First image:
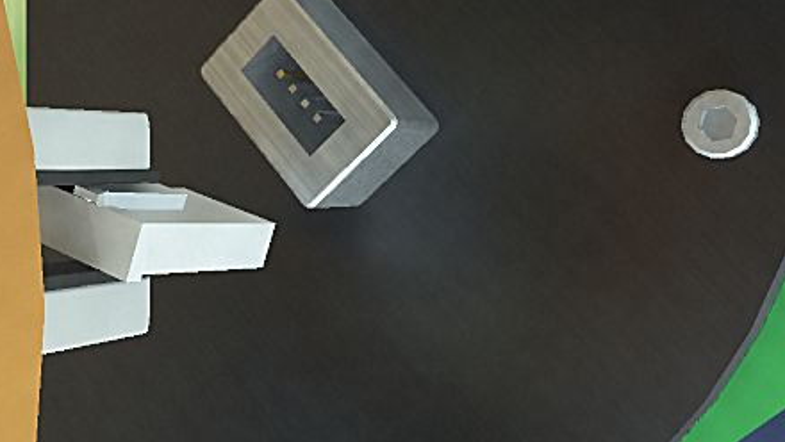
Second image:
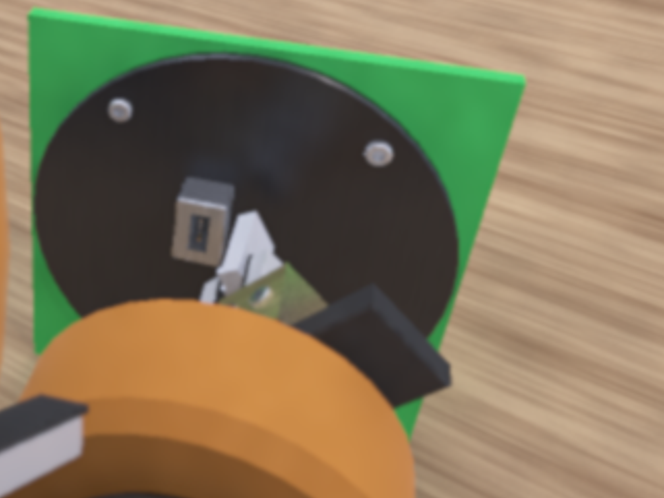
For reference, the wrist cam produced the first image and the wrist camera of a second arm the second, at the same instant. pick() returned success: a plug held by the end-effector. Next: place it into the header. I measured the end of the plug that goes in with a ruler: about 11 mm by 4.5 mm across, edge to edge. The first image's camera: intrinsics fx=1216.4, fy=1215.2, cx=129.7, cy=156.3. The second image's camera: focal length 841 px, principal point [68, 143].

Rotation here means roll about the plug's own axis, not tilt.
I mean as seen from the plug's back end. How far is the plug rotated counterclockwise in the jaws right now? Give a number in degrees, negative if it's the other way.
-17

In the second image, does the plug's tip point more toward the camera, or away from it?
Away
